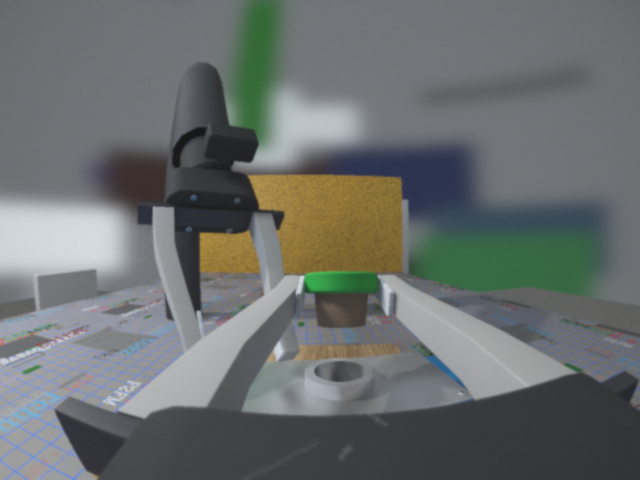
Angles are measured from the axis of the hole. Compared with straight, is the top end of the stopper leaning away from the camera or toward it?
Away
